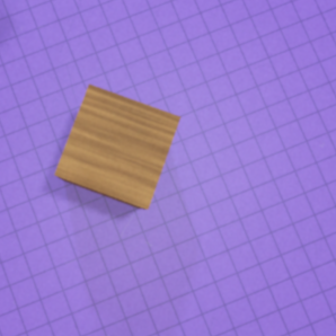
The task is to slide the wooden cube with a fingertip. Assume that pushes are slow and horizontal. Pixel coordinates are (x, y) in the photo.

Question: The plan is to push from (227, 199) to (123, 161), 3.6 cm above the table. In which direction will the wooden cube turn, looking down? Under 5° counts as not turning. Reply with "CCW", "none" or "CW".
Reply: CW
